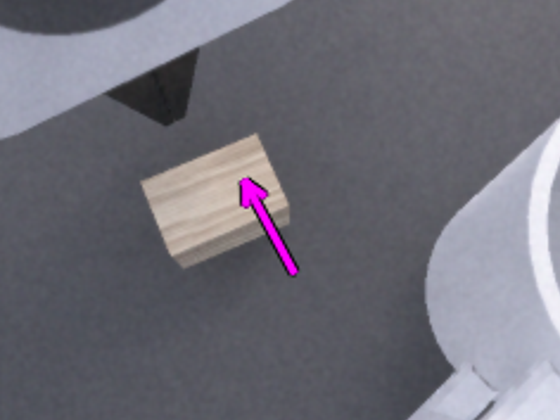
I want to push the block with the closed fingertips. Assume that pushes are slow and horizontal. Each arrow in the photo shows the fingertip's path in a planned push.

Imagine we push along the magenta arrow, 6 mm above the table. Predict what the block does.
It slides, and turns counterclockwise by about 35° (seen from above).
